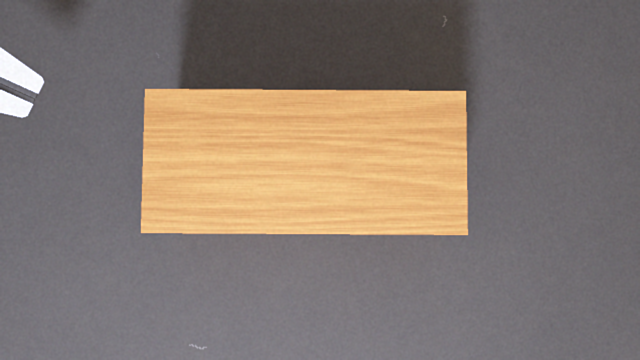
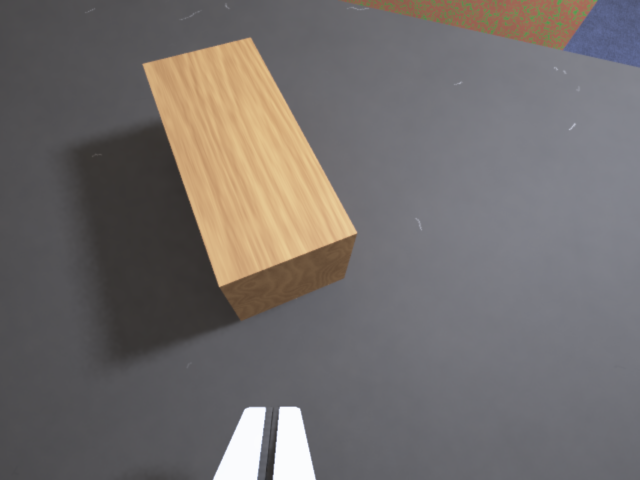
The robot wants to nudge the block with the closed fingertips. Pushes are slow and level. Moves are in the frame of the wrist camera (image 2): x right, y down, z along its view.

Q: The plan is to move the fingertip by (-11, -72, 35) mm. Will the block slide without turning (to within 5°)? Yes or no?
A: Yes

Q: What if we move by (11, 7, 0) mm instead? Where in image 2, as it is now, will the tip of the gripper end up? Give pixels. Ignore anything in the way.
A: (306, 432)

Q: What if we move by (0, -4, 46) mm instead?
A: (286, 355)

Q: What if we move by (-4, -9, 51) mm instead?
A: (278, 341)

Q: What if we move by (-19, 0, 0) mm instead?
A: (214, 412)

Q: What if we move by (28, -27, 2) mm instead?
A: (357, 329)

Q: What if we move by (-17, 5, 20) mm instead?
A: (235, 401)

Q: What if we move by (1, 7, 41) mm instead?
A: (286, 385)

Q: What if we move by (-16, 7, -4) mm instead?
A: (222, 440)
